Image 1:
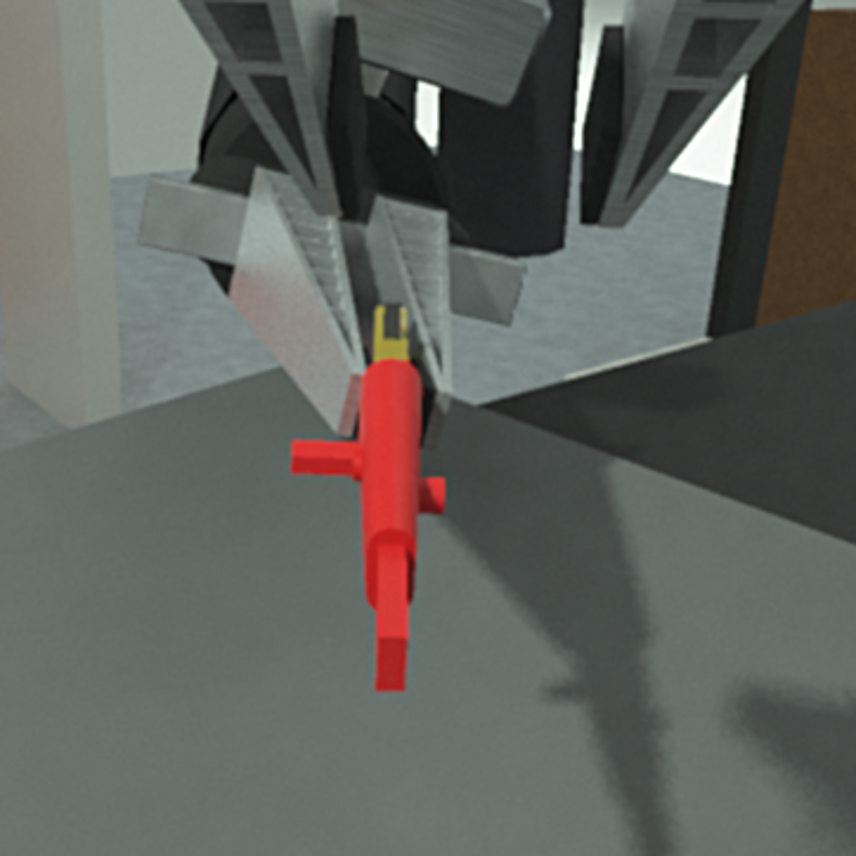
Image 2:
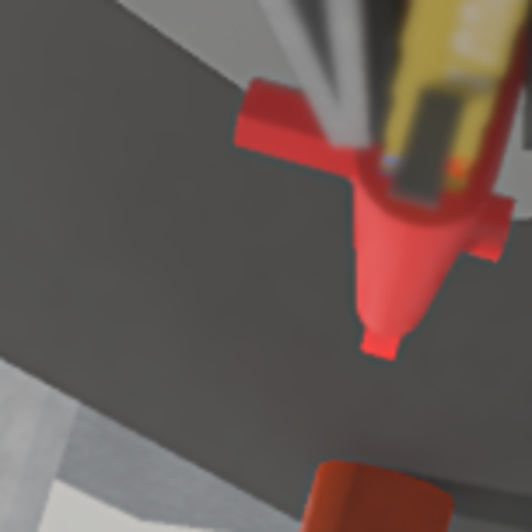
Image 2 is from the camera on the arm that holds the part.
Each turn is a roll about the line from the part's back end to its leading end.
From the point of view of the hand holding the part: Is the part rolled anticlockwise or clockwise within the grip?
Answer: clockwise

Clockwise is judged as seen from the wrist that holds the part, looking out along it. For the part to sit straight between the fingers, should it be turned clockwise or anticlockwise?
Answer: anticlockwise

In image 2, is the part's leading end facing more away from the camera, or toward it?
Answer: away

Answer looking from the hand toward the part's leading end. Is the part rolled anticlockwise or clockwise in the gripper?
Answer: clockwise

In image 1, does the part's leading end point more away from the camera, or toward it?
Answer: toward

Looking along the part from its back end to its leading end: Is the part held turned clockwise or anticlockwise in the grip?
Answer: clockwise
